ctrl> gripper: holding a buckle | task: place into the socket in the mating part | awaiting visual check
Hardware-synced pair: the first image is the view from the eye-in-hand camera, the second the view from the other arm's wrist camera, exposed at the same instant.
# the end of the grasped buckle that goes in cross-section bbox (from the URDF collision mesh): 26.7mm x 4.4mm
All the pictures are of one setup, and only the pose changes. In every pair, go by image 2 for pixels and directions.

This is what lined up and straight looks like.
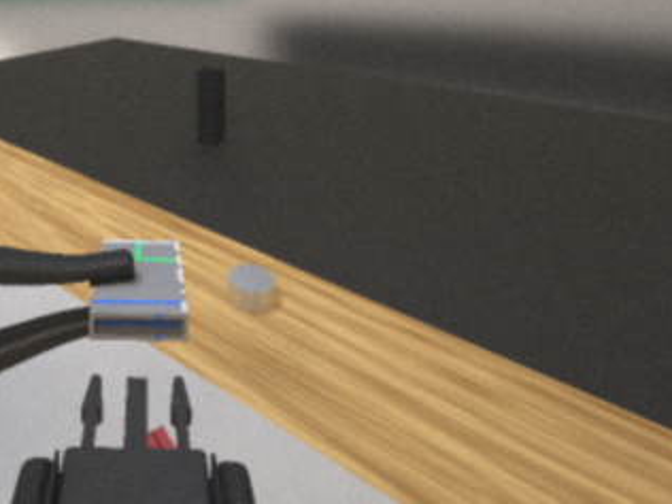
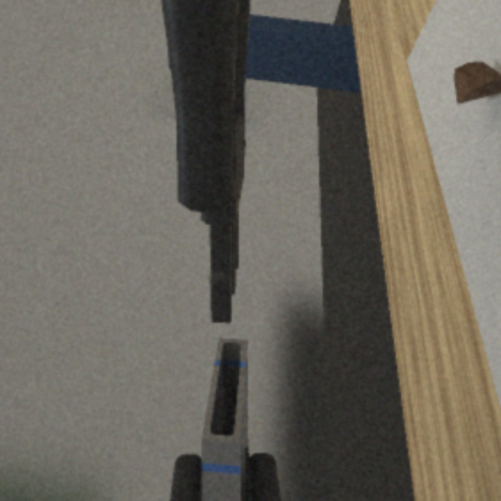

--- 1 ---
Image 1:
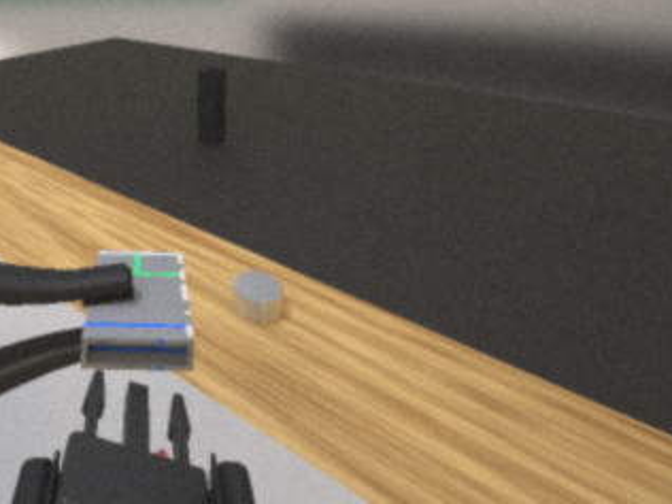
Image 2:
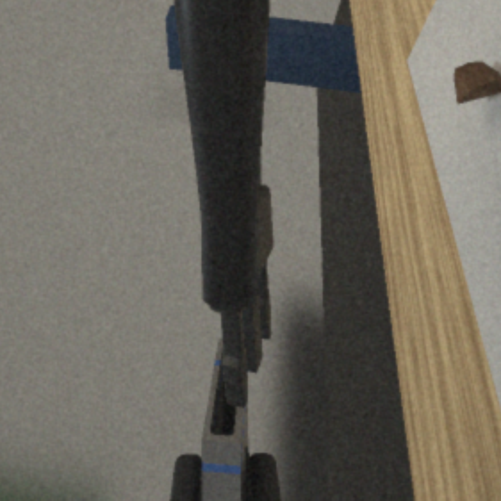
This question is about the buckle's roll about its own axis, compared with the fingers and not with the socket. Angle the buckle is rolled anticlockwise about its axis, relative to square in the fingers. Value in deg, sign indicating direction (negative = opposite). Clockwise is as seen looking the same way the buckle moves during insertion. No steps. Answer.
-14

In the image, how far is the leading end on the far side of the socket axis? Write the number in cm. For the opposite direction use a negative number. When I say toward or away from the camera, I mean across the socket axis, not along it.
-0.04

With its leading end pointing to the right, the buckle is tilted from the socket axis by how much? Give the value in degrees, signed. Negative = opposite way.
3

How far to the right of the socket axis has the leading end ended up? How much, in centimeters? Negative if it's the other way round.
0.58

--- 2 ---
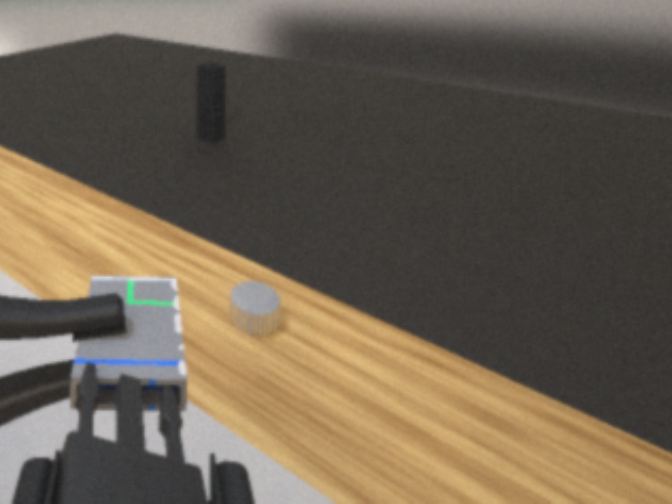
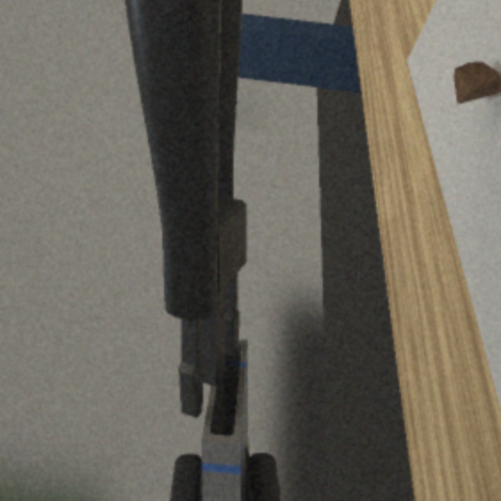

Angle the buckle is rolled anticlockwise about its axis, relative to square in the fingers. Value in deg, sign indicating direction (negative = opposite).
-18

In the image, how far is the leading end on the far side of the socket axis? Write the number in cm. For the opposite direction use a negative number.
0.02

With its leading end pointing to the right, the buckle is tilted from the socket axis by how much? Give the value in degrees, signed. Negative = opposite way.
-1

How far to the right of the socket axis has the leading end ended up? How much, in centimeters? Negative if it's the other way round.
-0.38

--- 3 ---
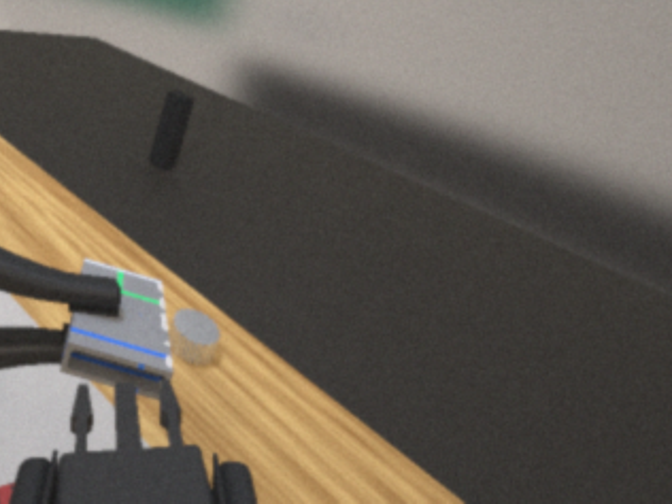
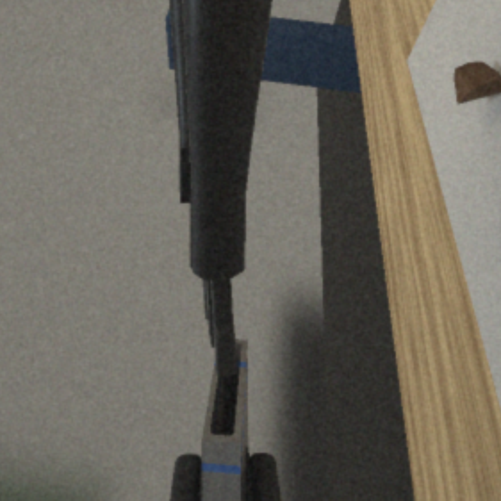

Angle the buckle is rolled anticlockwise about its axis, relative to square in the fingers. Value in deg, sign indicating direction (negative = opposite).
0

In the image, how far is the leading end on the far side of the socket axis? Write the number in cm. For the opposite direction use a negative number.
0.18

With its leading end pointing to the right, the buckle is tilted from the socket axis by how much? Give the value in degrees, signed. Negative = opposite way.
3

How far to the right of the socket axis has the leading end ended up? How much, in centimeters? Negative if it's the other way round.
-0.21

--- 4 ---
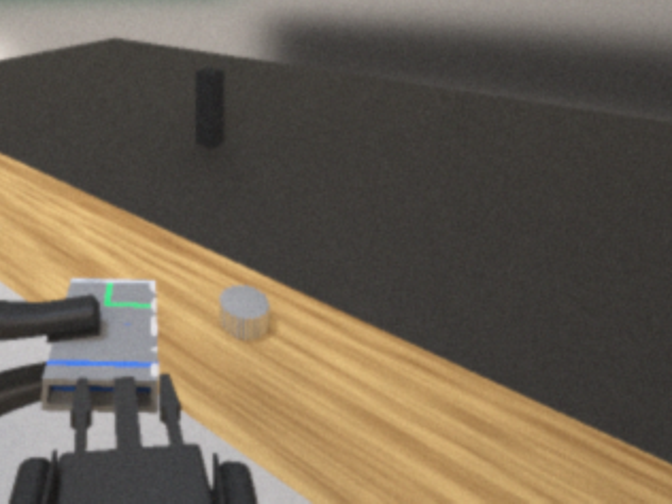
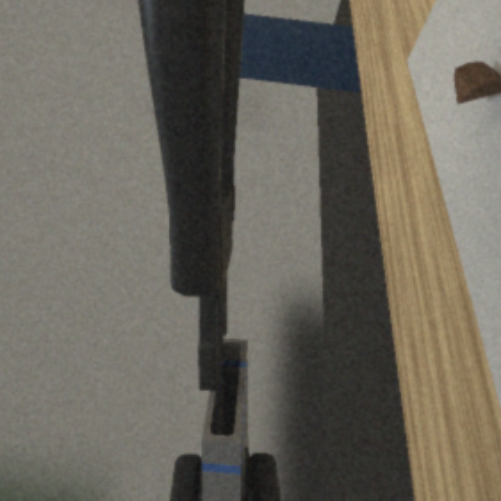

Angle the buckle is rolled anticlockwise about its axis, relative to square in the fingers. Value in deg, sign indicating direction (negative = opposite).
0

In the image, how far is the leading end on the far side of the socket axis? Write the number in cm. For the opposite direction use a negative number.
0.66

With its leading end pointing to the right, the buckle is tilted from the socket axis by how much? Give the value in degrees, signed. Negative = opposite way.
-1

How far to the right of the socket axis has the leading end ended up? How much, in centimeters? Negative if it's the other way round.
-0.33
